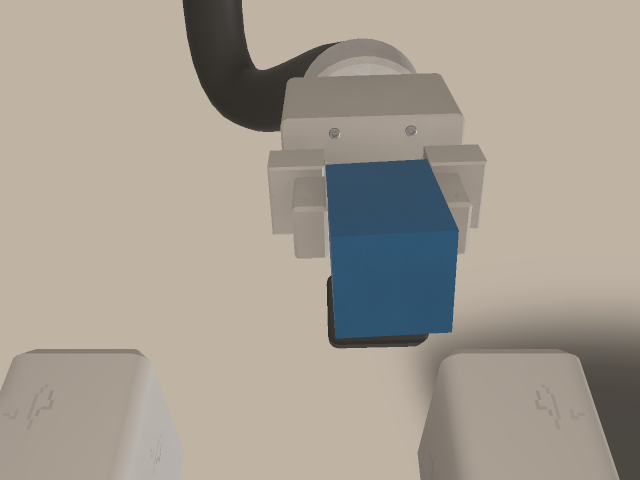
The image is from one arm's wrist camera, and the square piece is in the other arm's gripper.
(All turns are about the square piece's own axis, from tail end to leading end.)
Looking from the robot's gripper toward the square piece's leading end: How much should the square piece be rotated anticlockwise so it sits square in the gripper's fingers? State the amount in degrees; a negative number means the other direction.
1.0
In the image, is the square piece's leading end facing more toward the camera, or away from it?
toward
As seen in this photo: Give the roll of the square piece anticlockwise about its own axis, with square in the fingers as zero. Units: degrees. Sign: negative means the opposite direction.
1.0
